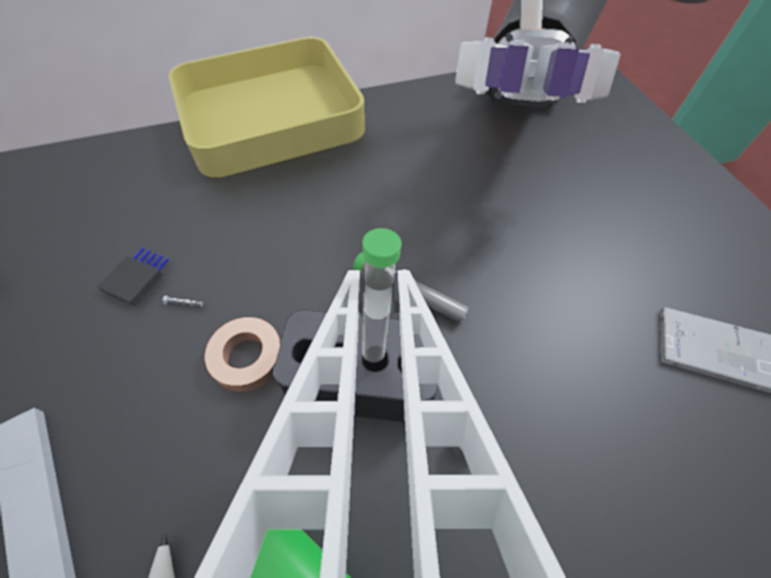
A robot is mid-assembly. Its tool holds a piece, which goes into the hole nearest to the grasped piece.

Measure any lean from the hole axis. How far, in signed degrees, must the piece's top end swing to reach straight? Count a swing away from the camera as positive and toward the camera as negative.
-4°

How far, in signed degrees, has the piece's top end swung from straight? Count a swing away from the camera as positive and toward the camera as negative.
+4°

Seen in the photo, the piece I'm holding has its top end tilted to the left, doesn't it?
No

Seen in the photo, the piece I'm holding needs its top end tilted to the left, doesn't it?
Yes
